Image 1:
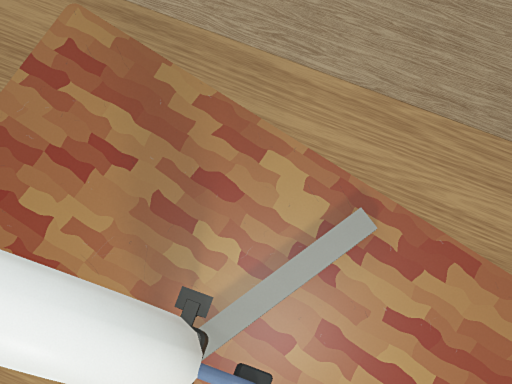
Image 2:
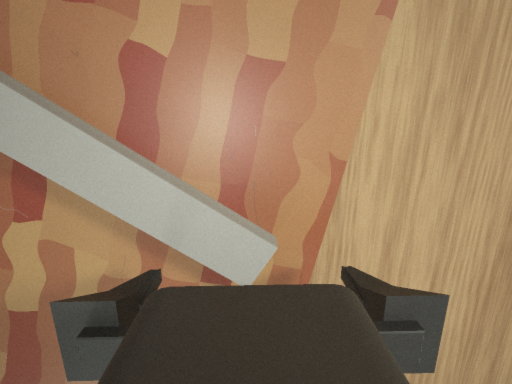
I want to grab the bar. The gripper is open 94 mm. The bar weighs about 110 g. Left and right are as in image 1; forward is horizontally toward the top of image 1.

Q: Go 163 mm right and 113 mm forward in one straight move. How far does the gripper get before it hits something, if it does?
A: All the way
